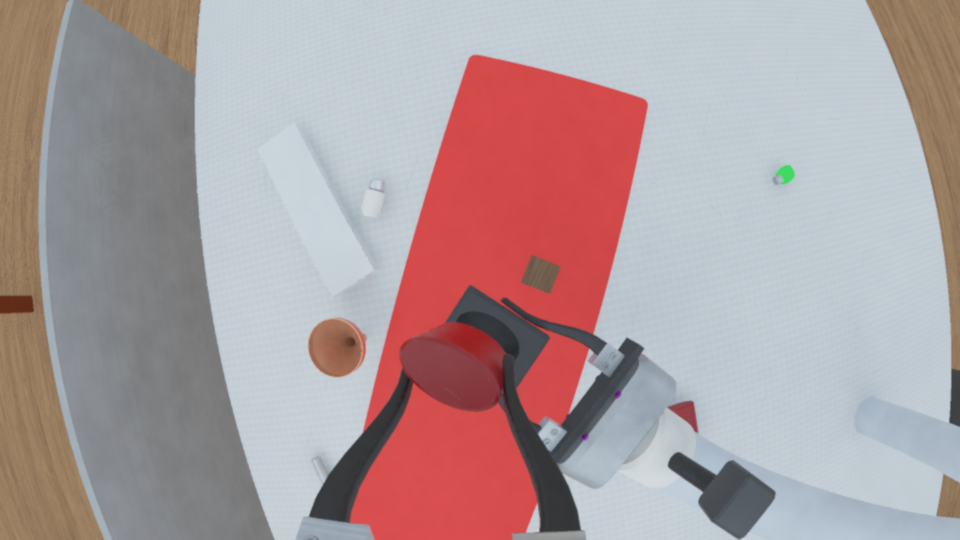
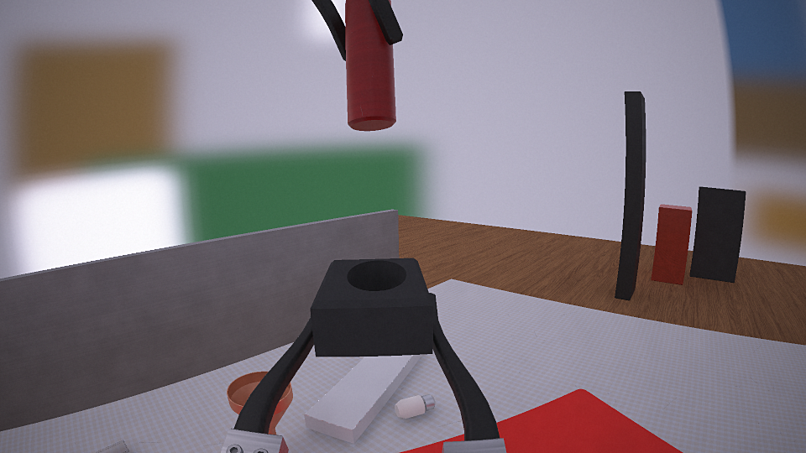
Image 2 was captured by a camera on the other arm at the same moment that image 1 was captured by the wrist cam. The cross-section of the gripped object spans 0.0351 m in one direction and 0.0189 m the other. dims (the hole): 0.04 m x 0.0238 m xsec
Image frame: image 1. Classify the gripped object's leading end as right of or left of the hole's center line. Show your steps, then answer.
Tip at [471, 349], hole at [487, 337]
Gap along the axis ≈ 58.6 mm
Pushed straight in, it lands at [479, 333]
Its miss has a component of 7.7 px left
Scale that way ≈ 1.8 px/mm
Offset = 7.7 / 1.8 = 4.3 mm
=> Left
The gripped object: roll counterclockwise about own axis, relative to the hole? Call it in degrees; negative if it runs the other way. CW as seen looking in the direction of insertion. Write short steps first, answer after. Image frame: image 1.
Across its tip, its midline runs from [438, 331] to [504, 368]
Matched to the hole, that would run from [440, 329] to [502, 370]
So it's rolled about 4° counterclockwise
=> 4
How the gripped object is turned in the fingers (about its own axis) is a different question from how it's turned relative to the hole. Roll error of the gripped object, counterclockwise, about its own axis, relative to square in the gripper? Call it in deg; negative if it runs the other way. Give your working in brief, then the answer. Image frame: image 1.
Across its tip, its midline runs from [438, 331] to [504, 368]
Square in the fingers, that would run from [434, 348] to [508, 350]
So it's rolled about 28° clockwise
=> -28
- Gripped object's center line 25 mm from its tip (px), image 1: [462, 359]
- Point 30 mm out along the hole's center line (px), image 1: [484, 345]
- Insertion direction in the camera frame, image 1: [0.06, 0.02, 1.00]
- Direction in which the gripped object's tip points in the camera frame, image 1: [0.11, 0.03, 0.99]
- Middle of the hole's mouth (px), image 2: [376, 273]
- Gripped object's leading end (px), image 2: [372, 126]
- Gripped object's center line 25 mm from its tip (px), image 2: [369, 65]
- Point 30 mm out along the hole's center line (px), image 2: [374, 199]
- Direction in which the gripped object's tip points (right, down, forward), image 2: [0.04, 0.99, 0.14]
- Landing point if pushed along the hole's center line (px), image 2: [375, 270]
